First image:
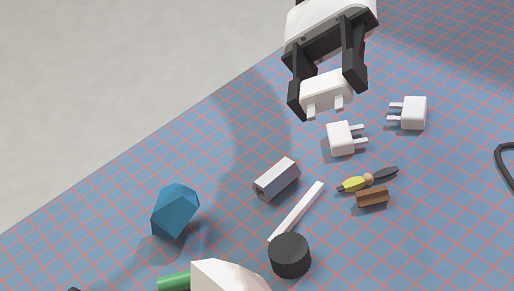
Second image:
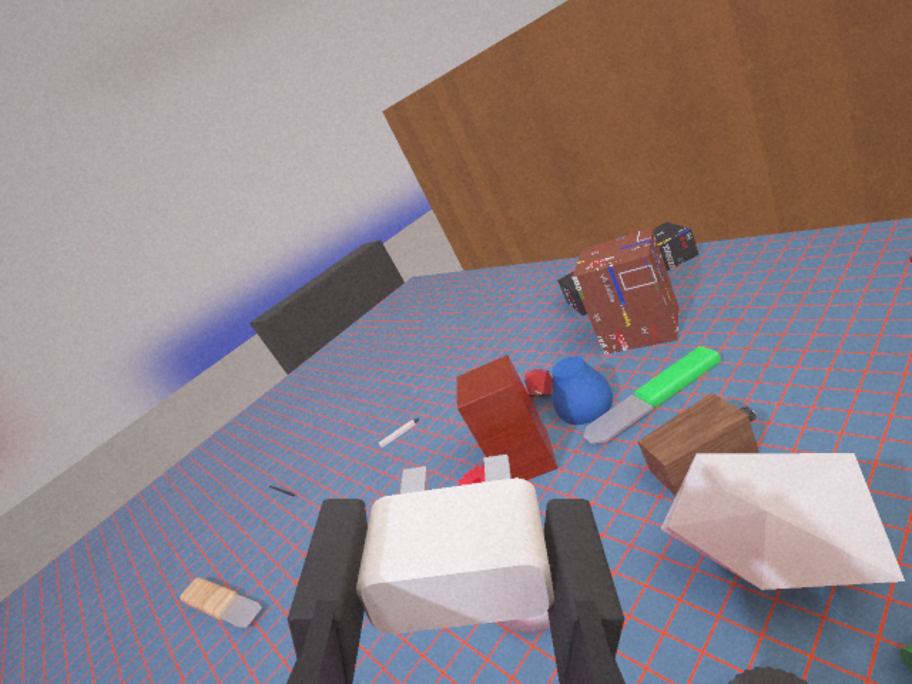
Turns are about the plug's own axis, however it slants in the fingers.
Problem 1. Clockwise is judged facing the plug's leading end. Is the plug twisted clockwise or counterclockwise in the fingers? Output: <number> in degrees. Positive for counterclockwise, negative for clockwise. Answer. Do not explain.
-11
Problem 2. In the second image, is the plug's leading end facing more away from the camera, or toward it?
Away
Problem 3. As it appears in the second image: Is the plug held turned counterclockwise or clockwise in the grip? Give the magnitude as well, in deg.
Counterclockwise, 11°
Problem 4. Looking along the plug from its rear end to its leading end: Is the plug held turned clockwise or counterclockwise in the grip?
Counterclockwise
